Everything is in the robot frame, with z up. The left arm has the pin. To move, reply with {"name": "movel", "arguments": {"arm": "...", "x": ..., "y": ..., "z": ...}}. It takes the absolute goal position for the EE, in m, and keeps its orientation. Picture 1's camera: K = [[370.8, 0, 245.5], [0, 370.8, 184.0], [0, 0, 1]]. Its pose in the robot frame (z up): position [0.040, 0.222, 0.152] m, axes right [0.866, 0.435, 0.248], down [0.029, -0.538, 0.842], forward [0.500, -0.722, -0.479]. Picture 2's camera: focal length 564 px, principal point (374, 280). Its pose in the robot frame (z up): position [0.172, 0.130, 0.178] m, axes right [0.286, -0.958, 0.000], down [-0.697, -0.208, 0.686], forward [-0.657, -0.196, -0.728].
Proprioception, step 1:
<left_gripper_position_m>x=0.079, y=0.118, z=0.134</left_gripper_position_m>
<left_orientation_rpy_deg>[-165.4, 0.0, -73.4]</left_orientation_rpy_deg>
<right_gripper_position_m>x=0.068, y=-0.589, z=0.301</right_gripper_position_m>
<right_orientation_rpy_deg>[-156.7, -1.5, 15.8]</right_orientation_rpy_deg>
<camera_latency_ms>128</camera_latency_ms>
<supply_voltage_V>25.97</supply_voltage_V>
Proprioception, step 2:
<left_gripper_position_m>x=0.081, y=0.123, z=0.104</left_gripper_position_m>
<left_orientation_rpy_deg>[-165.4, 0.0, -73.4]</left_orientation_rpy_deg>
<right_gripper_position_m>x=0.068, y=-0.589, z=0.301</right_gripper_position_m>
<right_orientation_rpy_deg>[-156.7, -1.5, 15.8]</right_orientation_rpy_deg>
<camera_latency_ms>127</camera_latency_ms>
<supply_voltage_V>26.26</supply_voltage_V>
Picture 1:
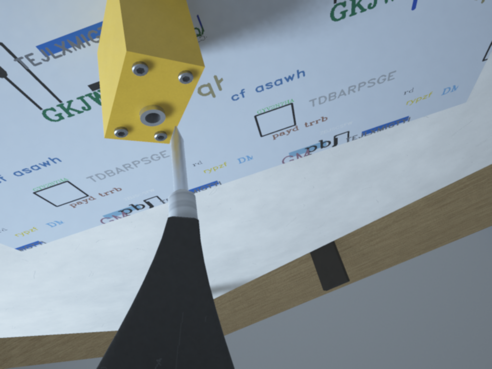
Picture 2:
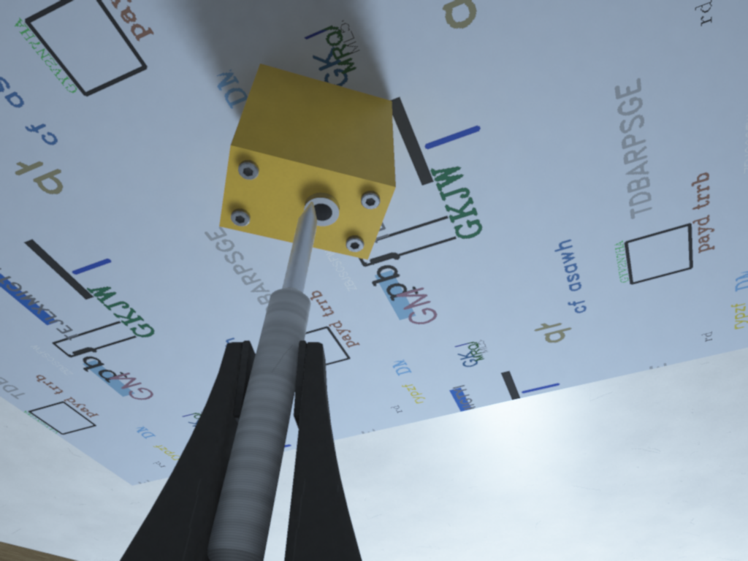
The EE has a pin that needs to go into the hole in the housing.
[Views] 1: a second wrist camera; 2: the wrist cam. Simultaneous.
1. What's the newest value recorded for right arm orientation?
[-156.7, -1.5, 15.8]

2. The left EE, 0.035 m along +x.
{"name": "movel", "arguments": {"arm": "left", "x": 0.116, "y": 0.123, "z": 0.104}}
